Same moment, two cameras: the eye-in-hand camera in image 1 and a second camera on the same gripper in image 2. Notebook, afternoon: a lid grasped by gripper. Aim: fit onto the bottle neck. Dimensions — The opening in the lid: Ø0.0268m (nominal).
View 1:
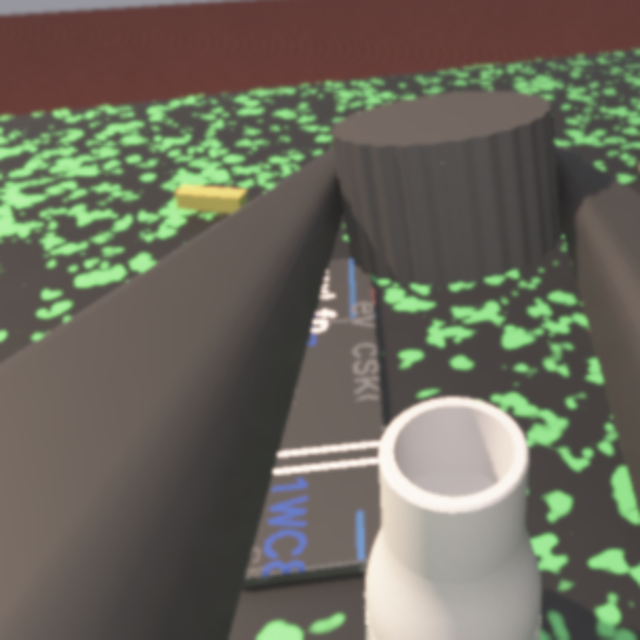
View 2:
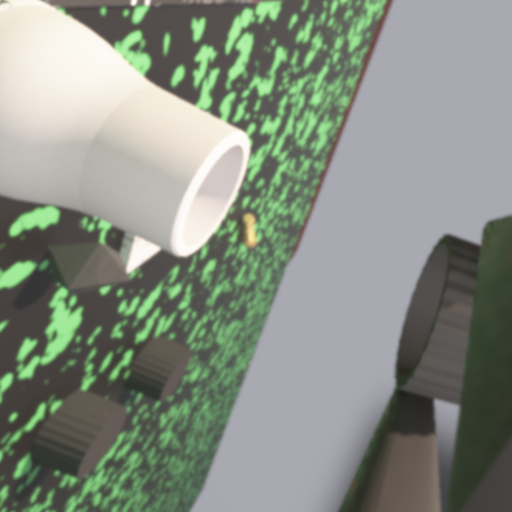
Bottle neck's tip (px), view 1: [454, 447]
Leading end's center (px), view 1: [456, 237]
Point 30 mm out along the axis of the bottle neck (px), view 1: [454, 299]
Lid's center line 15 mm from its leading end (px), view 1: [443, 139]
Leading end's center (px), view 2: [421, 309]
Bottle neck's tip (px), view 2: [215, 195]
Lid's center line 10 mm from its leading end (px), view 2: [469, 324]
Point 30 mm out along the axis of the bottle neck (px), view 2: [361, 268]
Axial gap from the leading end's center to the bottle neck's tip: 43.5 mm
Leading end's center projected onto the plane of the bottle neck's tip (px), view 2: [203, 202]
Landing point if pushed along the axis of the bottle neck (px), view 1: [455, 468]
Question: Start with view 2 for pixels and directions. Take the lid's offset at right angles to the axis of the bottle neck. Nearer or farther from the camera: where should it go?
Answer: farther
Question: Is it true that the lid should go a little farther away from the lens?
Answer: Yes
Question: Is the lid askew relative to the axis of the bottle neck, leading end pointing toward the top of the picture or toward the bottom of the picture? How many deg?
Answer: Down, 9°
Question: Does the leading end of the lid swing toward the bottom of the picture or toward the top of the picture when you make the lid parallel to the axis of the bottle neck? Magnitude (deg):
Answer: Up, 9°
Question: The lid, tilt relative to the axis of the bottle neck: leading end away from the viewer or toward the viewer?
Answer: Toward
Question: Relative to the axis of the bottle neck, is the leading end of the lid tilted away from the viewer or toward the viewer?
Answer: Toward
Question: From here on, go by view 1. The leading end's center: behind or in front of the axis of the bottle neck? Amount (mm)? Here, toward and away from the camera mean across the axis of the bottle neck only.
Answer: In front, 4.7 mm
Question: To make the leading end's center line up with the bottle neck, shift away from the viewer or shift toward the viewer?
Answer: Away
